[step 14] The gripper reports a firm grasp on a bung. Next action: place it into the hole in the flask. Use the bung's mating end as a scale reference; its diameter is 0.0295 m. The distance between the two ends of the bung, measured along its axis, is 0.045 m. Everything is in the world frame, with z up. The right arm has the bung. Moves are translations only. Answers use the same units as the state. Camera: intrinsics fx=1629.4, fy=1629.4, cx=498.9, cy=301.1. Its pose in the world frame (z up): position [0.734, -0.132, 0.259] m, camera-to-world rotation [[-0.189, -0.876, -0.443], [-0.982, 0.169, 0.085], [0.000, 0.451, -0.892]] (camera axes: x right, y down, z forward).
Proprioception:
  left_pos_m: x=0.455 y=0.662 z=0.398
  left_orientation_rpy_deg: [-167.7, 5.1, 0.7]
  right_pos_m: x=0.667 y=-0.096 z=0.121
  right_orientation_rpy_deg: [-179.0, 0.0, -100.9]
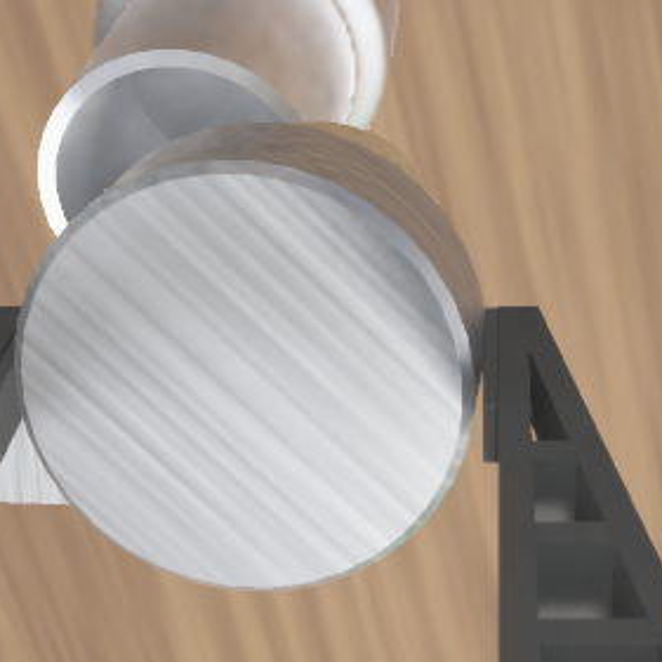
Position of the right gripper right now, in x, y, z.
x=0.667 y=-0.096 z=0.121
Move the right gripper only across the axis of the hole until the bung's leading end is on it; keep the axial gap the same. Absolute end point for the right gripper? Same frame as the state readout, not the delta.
x=0.672 y=-0.078 z=0.121
